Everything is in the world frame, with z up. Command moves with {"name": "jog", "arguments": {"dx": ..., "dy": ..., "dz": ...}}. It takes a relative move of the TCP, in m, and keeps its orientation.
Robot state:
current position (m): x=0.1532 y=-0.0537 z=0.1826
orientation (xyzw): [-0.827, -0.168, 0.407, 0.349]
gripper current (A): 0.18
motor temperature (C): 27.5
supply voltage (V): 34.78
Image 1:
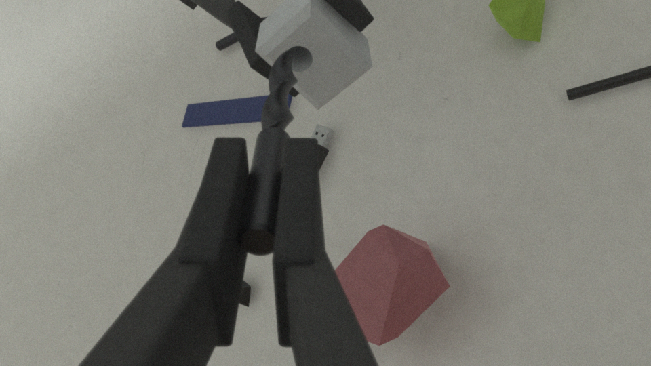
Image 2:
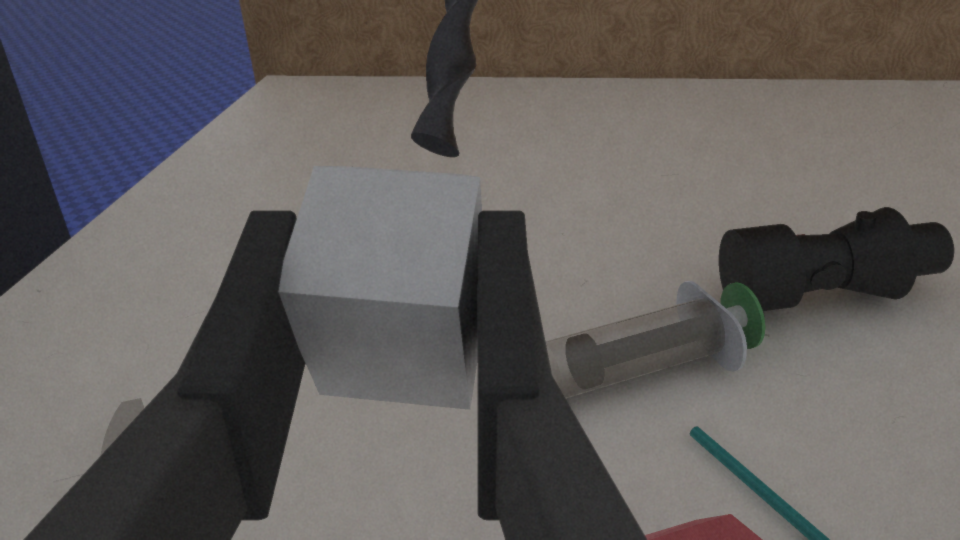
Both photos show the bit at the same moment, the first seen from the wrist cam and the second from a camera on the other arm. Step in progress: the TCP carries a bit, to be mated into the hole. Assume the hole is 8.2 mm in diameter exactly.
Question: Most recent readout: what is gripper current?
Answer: 0.18 A
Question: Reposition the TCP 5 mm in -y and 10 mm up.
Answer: {"name": "jog", "arguments": {"dx": 0.0000, "dy": -0.0050, "dz": 0.0100}}
